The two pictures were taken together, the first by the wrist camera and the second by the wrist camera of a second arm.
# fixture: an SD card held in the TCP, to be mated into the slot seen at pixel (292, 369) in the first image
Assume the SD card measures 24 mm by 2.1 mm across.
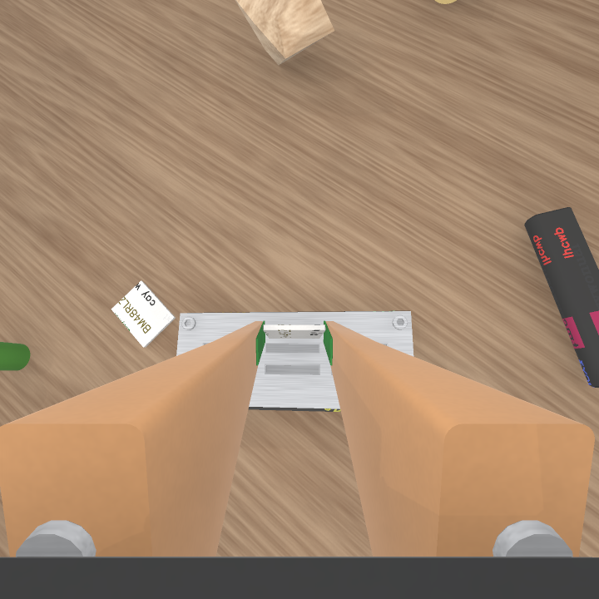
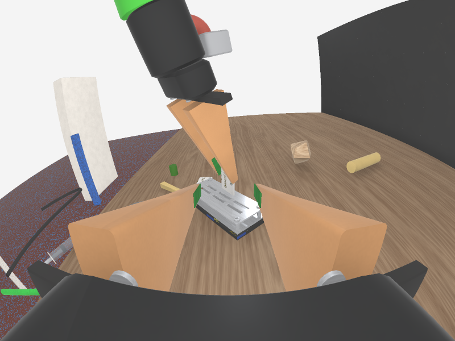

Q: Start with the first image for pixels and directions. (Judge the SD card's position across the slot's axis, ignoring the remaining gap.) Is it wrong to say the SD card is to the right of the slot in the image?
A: No
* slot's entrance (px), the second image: [218, 198]
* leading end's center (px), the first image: [294, 336]
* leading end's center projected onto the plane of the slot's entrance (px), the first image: [295, 337]
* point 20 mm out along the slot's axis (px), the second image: [216, 184]
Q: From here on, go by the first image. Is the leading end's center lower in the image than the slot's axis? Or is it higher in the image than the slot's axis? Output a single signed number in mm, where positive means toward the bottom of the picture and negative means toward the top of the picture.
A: -15
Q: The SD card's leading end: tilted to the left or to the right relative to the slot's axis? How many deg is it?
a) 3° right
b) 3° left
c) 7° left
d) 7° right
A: c
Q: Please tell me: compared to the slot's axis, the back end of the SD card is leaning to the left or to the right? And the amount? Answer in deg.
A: 7° right
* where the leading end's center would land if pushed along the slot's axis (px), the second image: [228, 194]
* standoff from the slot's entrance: 4 mm
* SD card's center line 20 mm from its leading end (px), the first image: [294, 331]
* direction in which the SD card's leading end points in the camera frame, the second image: [0.02, 0.87, 0.48]
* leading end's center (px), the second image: [227, 191]
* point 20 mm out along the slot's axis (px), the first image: [286, 368]
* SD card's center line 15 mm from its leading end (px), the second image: [227, 181]
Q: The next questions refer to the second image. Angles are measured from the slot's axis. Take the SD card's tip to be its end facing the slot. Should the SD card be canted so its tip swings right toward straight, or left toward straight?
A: Right
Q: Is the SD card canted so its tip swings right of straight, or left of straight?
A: Left
